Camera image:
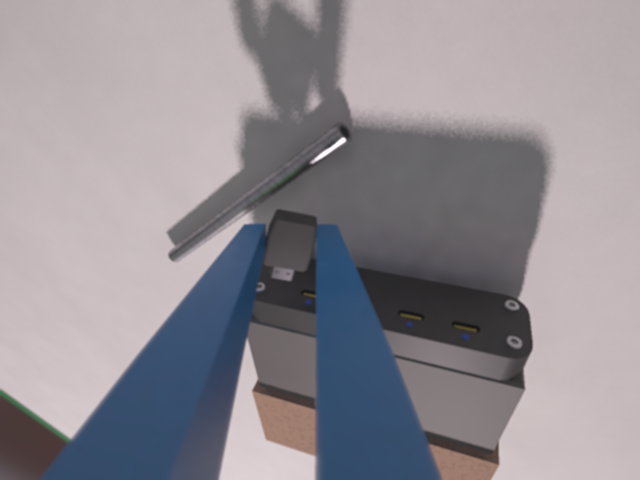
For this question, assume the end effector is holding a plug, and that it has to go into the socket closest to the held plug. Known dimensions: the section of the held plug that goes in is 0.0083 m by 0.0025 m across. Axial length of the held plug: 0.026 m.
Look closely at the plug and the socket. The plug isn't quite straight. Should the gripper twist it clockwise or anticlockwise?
clockwise
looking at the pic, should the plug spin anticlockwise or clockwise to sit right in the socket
clockwise
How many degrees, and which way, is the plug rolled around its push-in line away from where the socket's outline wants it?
18° counterclockwise.
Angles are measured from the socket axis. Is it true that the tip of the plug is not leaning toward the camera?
Yes
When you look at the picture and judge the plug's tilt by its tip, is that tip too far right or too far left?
The tip is too far left.
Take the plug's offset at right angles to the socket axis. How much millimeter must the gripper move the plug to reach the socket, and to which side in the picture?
10 mm to the right
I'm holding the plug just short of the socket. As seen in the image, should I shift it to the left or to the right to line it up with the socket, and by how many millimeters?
To the right, 10 mm
